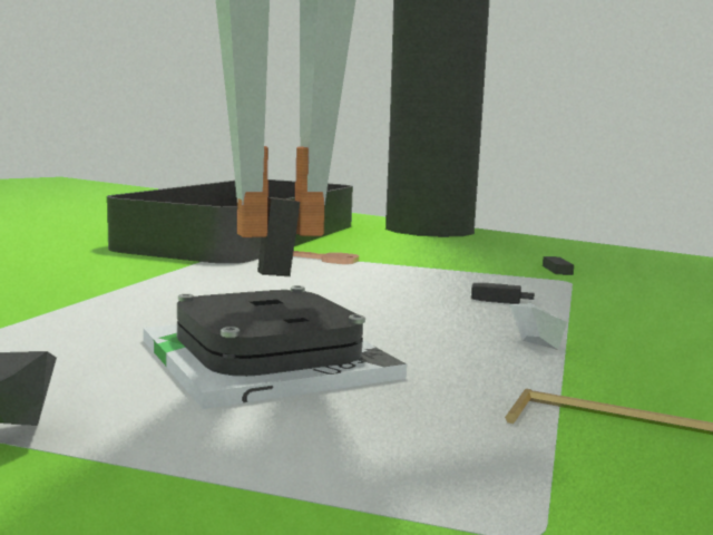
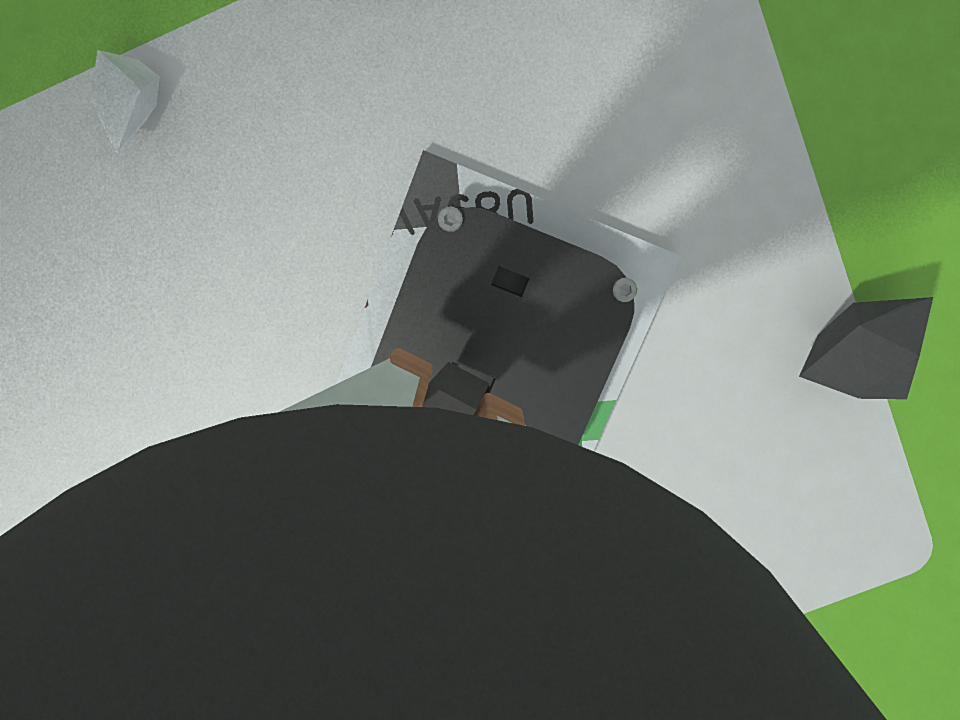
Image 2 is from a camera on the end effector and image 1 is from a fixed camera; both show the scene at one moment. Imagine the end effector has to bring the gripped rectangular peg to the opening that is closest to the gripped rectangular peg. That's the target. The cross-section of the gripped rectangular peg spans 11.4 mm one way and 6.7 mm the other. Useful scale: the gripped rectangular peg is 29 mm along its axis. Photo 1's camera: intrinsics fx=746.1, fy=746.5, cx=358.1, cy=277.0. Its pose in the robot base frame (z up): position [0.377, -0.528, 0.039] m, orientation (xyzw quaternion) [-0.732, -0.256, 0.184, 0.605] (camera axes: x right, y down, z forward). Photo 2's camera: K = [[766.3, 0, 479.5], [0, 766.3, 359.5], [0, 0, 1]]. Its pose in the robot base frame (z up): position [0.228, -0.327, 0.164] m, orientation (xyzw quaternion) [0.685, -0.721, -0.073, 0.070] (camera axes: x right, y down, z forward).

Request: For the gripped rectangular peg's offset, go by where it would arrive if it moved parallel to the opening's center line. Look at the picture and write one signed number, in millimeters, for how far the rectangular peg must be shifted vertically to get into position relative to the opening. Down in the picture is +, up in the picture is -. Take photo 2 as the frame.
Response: +2.4 mm
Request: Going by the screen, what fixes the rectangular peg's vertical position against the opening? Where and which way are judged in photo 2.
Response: Bring it lower
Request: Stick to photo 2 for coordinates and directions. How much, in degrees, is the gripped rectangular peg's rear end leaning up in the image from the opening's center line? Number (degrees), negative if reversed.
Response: 2.6
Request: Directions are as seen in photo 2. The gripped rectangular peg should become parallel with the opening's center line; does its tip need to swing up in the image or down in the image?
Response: up
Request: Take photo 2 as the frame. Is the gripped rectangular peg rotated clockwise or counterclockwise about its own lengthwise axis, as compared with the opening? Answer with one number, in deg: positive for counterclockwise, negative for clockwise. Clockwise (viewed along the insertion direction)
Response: -5.3
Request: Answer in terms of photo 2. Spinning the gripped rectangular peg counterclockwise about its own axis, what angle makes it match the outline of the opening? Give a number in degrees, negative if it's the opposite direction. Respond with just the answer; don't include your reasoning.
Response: 5.3
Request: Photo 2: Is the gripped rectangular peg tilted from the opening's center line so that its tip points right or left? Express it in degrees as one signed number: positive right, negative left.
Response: 6.1
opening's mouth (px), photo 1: (266, 302)
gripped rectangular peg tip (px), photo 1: (273, 274)
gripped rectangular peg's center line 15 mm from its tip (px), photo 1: (278, 235)
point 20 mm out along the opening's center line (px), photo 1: (267, 251)
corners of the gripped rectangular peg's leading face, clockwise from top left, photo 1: (257, 271), (285, 273), (290, 277), (262, 275)
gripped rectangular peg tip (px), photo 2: (462, 384)
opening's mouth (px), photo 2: (468, 383)
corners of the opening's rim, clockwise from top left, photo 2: (452, 361), (495, 378), (485, 404), (441, 387)
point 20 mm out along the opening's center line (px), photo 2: (467, 402)
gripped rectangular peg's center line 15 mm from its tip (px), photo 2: (454, 396)
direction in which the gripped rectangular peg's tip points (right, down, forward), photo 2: [0.11, -0.16, 0.98]
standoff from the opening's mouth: 1.13 cm
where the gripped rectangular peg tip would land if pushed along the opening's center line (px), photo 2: (463, 374)
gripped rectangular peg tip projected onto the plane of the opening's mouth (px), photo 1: (273, 303)
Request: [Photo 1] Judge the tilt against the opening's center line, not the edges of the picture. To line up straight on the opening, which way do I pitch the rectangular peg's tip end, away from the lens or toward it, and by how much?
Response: Away from the lens, 2.4°
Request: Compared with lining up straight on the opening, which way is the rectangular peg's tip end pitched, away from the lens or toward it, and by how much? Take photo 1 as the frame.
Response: Toward the lens, 2.4°
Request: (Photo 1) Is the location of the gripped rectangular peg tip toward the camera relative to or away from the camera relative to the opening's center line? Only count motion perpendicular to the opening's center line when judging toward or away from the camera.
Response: toward
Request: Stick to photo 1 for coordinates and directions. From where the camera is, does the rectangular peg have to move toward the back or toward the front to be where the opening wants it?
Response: back
